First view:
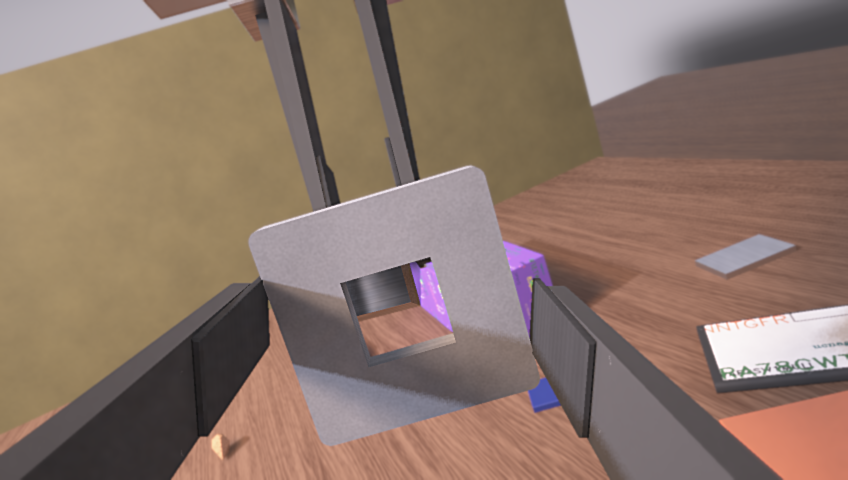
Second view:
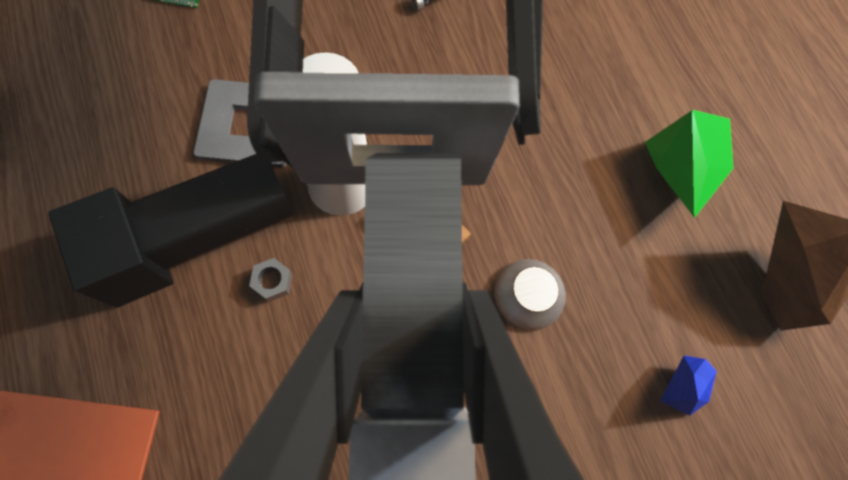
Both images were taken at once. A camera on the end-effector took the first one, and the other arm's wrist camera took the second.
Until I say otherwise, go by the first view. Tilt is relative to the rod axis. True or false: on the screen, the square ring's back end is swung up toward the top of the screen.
False

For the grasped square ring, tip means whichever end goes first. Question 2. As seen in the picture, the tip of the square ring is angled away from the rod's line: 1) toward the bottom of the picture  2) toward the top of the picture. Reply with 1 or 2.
2

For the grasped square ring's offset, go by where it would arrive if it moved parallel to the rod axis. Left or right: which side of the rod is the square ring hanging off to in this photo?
right

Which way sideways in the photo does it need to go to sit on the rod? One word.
left

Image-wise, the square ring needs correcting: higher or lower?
Higher

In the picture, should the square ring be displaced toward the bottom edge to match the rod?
No

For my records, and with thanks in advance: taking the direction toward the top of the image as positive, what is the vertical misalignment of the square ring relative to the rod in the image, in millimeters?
-4.7 mm

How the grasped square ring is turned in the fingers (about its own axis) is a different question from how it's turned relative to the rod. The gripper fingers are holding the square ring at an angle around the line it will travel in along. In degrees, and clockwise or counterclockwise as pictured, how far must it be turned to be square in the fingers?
17 degrees, clockwise

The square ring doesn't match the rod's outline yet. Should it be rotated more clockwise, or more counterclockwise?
It should be rotated more clockwise.

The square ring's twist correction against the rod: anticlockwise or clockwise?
The twist correction is clockwise.
